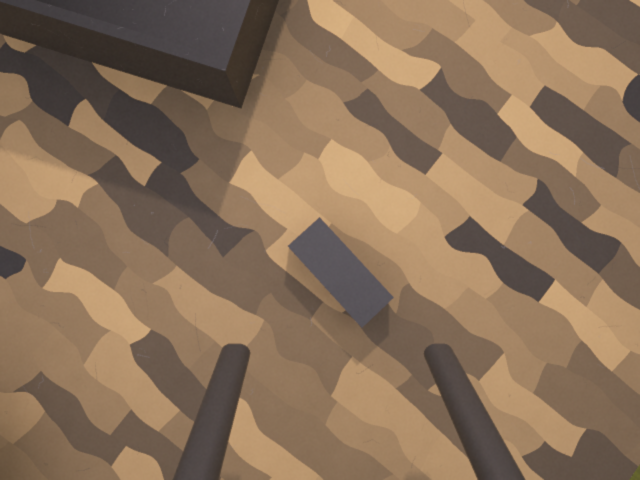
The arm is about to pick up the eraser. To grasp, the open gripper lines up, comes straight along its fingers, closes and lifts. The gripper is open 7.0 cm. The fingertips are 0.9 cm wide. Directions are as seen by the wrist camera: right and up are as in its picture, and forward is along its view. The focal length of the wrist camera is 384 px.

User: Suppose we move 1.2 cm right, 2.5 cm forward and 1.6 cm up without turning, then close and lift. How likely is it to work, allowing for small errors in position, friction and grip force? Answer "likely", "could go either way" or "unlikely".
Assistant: unlikely

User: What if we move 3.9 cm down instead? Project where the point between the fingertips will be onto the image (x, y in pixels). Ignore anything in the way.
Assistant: (337, 448)

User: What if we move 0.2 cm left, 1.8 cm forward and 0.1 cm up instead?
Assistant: (330, 337)

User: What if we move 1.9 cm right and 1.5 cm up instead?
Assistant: (383, 314)

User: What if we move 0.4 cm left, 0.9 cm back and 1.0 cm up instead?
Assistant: (328, 332)

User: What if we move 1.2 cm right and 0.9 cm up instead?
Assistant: (366, 330)

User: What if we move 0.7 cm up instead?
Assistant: (336, 333)
